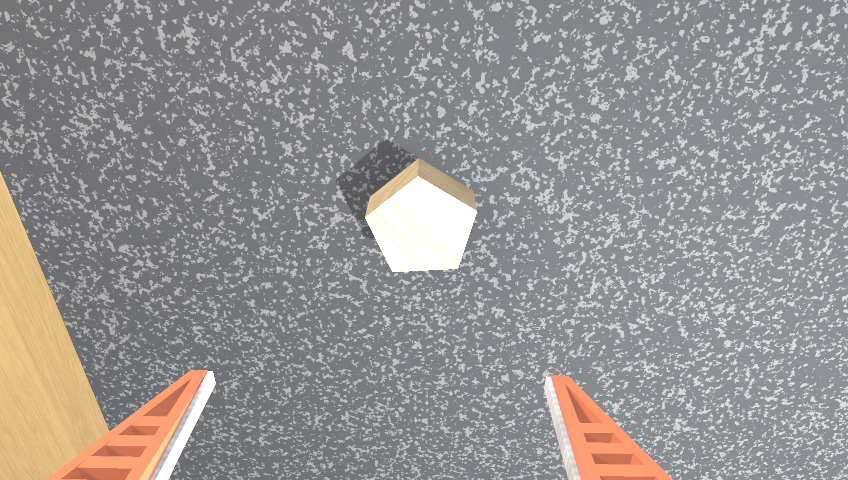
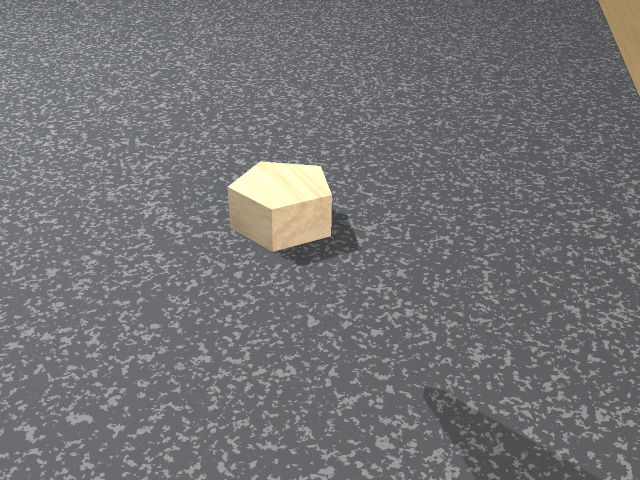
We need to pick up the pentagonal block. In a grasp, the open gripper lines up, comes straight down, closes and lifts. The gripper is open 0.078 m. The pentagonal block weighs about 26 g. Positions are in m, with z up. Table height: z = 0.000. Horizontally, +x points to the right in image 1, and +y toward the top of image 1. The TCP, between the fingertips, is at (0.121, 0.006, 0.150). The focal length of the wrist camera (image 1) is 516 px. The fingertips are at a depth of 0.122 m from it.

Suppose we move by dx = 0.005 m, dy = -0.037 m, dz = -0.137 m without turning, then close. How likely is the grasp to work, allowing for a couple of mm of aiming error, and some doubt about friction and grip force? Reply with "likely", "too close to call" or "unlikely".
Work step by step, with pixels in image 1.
Open fingertips: (338, 237) and (493, 239)
Their height above the table: 0.013 m
Way in: clear.
The fingers overlap it by 0.011 m from their tips.
Width at the pads: 0.040 m
Once gripped, the pads press on it about 20° from head-on.
Weight: about 26 g
Center of mass: (422, 219), 0.010 m horizontally from the middle of where it's gripped
The pads can hold that.
Answer: likely

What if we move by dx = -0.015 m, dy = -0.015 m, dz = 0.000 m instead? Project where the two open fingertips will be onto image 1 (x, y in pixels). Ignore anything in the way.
(165, 421) and (477, 426)

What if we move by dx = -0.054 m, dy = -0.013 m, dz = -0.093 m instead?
(170, 237) and (362, 240)
